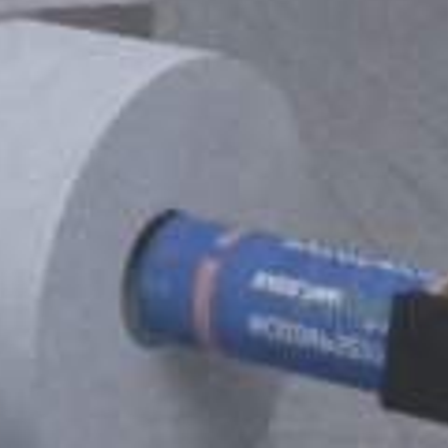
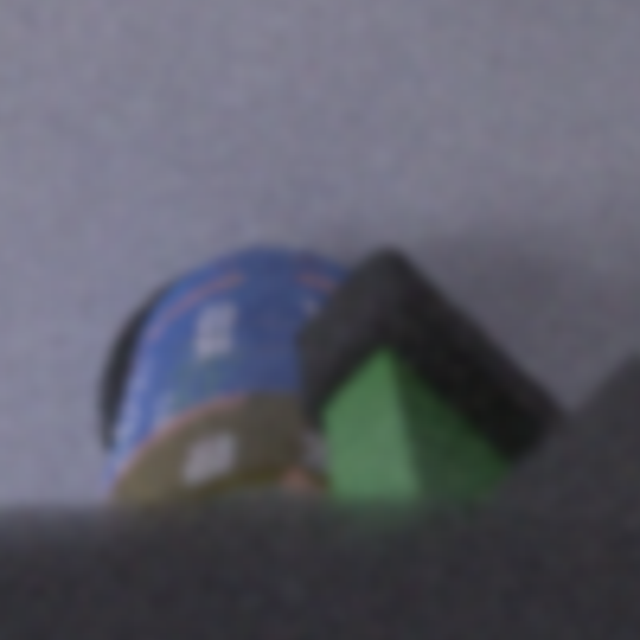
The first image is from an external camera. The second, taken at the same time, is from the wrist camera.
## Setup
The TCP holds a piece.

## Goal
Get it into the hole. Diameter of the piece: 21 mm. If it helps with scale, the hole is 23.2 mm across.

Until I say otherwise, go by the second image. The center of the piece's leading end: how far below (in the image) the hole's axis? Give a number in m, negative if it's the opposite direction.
-0.0023
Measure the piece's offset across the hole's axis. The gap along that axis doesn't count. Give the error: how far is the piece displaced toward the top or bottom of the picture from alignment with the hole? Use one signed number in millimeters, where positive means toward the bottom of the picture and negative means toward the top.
-2.3 mm
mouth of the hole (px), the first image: [161, 279]
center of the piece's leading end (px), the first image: [172, 277]
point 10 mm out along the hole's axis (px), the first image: [210, 290]
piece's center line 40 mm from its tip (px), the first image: [374, 324]
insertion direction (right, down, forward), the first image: [-0.84, -0.05, 0.55]
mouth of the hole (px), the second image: [247, 408]
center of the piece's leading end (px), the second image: [272, 379]
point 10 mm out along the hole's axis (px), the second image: [246, 438]
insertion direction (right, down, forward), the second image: [0.00, -0.14, 0.99]
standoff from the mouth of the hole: 0.0001 m
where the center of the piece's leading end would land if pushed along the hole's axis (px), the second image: [272, 379]
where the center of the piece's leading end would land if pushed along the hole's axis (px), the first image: [172, 276]
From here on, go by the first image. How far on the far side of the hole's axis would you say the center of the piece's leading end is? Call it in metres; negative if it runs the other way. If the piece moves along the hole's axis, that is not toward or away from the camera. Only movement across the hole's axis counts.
0.0029
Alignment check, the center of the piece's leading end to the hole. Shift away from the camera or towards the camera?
towards
